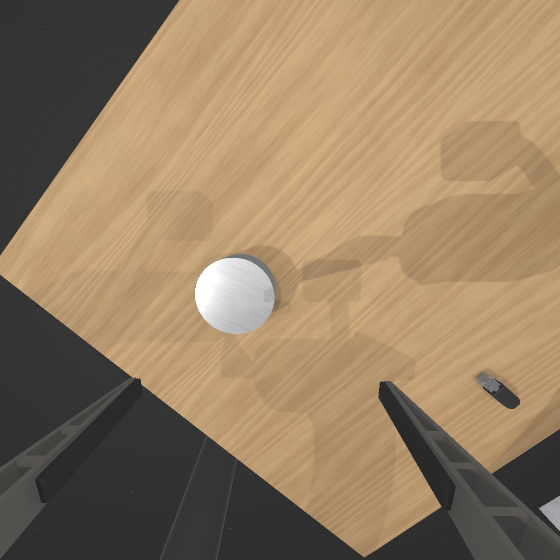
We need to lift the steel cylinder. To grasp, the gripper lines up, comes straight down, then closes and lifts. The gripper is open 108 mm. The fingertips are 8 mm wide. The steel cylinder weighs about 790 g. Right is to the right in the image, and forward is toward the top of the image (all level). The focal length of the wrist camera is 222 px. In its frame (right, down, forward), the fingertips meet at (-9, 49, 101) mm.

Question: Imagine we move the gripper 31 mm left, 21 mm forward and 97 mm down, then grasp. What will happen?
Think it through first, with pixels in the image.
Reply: Open fingertips: (172, 289) and (297, 290)
Their height above the table: 17 mm
Way in: clear.
The fingers overlap it by 14 mm from their tips.
Width at the pads: 63 mm
Once gripped, the pads press on it head-on.
Weight: about 790 g
Center of mass: (238, 292), 2 mm horizontally from the middle of where it's gripped
The pads can hold that.
Answer: It's held firmly, and lifts cleanly.
